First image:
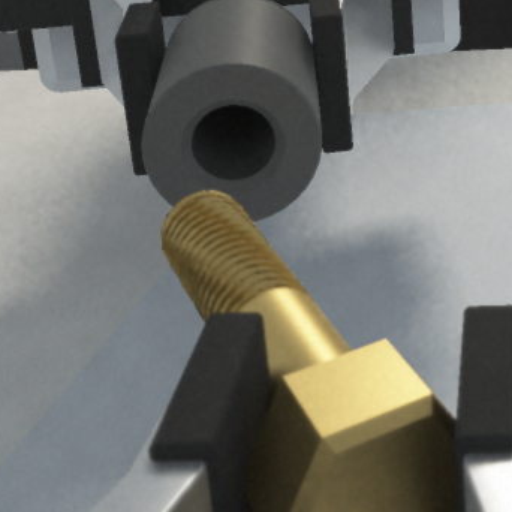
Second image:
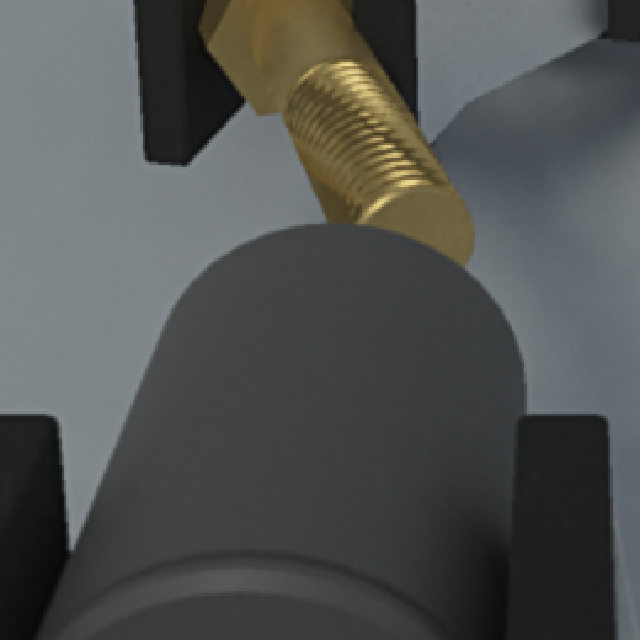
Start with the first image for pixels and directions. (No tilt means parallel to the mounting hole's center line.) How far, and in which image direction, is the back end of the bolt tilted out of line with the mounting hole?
19° to the right
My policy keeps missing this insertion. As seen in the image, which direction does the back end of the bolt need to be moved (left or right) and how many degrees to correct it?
Left, 19 degrees
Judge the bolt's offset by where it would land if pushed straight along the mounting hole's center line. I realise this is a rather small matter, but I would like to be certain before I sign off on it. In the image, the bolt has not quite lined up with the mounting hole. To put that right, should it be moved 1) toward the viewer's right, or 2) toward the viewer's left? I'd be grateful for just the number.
1
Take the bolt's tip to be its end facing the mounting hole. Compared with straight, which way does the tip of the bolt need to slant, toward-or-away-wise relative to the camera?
Toward the camera
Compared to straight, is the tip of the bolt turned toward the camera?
No
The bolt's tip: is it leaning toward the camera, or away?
away
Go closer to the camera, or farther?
Closer.
